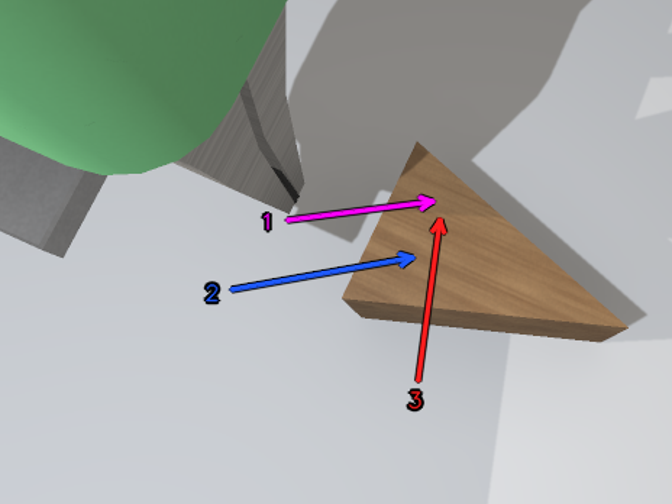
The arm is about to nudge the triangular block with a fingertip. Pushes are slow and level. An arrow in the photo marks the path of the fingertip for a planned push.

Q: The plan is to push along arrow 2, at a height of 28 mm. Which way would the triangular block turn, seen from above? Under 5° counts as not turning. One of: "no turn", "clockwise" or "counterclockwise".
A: no turn
